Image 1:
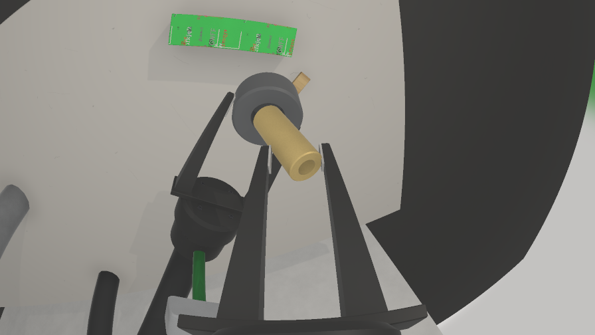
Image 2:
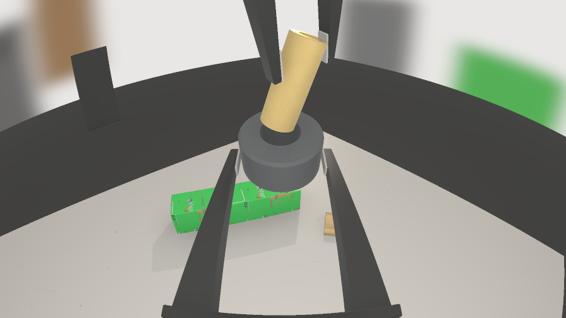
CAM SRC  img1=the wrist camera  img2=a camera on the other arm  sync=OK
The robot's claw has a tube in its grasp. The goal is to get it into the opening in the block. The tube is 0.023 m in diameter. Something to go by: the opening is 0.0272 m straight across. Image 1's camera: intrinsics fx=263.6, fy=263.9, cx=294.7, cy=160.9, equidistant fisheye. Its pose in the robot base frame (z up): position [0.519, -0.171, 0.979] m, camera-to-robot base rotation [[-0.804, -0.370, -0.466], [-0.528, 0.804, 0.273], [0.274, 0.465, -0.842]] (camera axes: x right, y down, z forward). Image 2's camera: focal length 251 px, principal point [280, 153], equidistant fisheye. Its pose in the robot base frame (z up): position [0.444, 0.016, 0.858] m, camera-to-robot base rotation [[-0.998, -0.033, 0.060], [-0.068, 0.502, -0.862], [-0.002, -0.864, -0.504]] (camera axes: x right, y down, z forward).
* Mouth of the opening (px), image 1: [267, 118]
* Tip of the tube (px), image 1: [267, 118]
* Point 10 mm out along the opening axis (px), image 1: [268, 125]
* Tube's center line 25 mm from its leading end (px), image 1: [282, 137]
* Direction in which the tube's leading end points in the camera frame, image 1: [-0.48, -0.61, 0.64]
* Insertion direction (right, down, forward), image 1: [-0.13, -0.68, 0.72]
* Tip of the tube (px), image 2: [277, 122]
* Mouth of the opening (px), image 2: [280, 131]
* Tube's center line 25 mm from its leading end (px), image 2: [289, 87]
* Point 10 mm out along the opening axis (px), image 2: [280, 119]
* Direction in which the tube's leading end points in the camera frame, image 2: [-0.30, 0.78, 0.55]
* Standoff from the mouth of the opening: 5.5 mm
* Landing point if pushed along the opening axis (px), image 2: [277, 128]
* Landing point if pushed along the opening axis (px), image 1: [267, 115]
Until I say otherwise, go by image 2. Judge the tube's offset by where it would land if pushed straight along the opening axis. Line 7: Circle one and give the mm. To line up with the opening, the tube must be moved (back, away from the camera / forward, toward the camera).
Forward, toward the camera, 2.3 mm
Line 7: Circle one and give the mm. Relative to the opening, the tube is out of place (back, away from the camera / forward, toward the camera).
Back, away from the camera, 2.3 mm
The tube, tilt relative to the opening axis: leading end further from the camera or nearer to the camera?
Nearer
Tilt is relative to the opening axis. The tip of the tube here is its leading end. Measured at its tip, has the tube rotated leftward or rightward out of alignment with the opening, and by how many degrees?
Leftward, 18°
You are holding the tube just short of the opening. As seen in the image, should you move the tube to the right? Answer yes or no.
Yes
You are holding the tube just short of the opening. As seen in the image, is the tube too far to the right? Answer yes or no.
No
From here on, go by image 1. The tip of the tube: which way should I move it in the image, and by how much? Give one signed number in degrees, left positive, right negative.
-21°
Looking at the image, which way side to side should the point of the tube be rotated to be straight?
Right
